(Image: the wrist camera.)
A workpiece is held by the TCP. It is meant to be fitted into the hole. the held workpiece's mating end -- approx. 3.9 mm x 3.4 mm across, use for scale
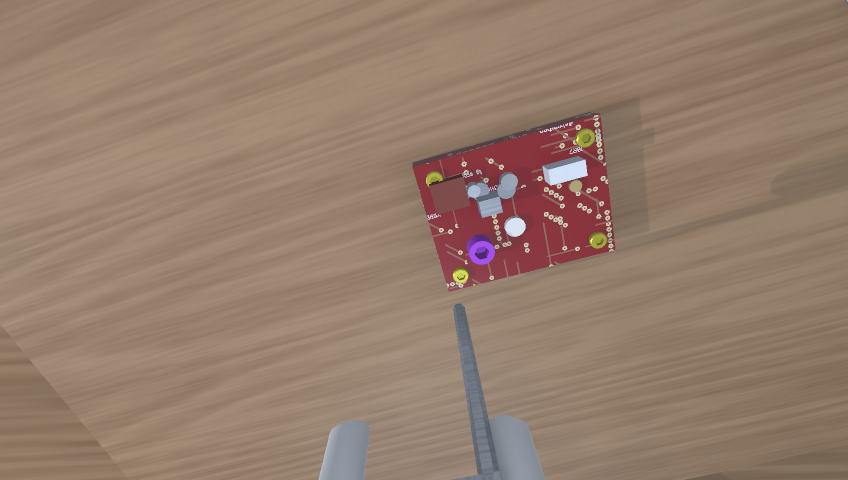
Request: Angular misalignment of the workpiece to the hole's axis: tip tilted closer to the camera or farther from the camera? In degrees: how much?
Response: 6° farther

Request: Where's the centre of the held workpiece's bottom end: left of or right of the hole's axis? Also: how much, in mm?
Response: 11.8 mm left

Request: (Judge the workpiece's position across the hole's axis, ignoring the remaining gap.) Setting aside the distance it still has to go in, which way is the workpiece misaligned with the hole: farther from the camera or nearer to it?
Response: Farther
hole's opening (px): (482, 252)
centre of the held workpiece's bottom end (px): (458, 308)
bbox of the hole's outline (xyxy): [474, 246, 489, 259]
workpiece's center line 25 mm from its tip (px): (466, 349)

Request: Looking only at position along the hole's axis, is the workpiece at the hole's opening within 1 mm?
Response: yes
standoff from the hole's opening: 0.8 mm
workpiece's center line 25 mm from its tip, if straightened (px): (467, 356)
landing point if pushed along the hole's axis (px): (458, 306)
